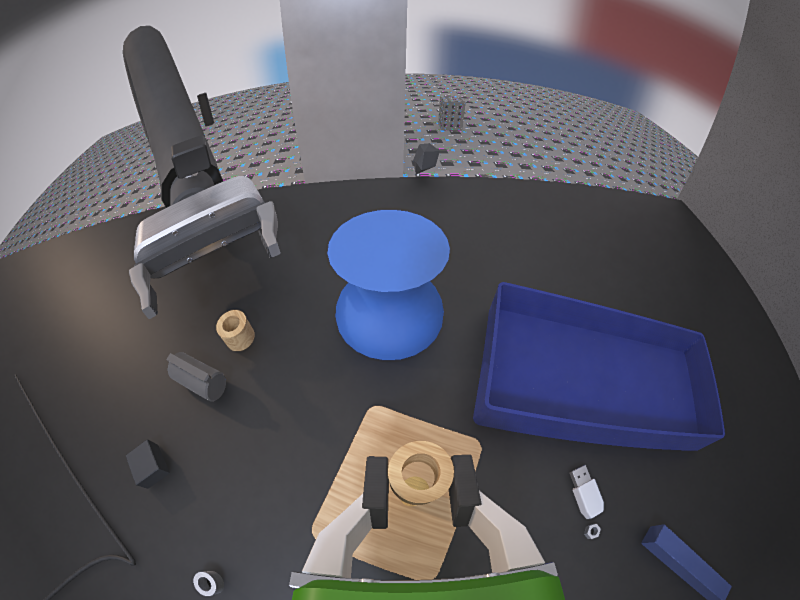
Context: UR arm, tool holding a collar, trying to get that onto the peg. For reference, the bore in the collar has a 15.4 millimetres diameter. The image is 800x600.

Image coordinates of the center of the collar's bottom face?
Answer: (417, 477)
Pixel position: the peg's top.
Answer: (415, 489)
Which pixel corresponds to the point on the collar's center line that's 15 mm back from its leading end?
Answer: (420, 473)
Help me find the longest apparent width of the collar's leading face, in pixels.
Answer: 57
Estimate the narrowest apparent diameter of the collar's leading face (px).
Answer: 54
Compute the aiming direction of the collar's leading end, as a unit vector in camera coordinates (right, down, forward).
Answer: [-0.02, 0.62, 0.78]
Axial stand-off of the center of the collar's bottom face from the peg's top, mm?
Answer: Can't tell exactly from nearly end-on: about 0 to 14 mm. A side view would help.
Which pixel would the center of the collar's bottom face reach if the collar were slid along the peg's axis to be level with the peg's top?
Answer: (416, 479)
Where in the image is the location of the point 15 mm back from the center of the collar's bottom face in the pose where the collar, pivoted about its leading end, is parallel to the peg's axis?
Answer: (420, 473)
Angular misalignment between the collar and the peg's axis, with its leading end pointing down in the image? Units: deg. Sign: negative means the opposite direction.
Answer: 0
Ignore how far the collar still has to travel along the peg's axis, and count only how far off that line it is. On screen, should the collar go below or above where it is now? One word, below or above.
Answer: below
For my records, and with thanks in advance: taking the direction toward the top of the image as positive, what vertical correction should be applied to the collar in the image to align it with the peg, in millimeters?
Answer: -5 mm
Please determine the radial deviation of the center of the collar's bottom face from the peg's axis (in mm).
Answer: 5
